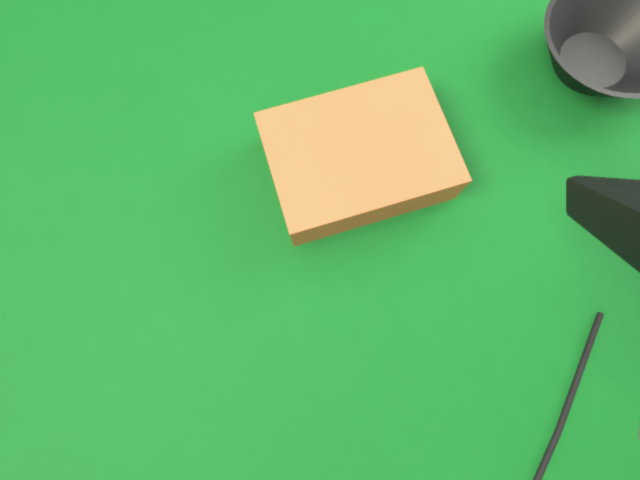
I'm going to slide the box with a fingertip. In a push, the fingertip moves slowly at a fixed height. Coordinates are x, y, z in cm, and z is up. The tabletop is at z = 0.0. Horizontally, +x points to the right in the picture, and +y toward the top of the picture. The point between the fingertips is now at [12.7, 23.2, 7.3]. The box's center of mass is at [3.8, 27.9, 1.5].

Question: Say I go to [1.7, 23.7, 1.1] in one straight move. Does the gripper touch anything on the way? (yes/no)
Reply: yes
